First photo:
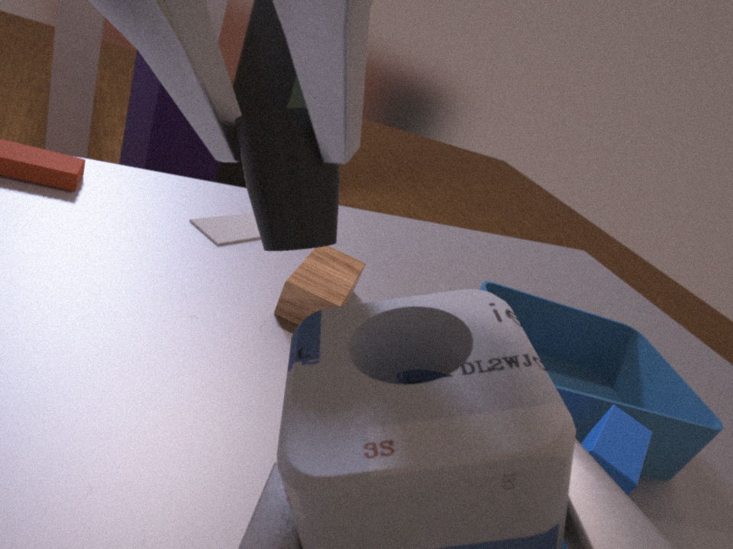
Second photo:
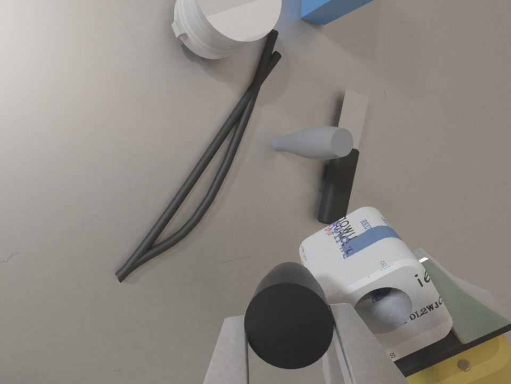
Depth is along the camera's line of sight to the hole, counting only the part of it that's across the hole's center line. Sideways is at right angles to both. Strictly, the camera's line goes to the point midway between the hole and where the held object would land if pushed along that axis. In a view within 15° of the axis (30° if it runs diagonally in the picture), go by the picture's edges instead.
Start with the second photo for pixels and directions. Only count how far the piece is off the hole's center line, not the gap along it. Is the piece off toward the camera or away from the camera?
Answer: toward the camera
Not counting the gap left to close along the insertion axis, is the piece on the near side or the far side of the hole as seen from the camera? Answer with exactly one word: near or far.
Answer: near
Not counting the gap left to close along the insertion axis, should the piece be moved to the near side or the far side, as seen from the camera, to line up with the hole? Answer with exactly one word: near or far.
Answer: far
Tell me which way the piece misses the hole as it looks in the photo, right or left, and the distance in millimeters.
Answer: Left, 26.2 millimeters
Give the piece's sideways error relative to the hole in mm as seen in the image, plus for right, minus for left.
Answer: -26.2 mm
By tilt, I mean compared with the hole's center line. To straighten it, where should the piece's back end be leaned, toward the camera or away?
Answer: It should be leaned away from the camera.
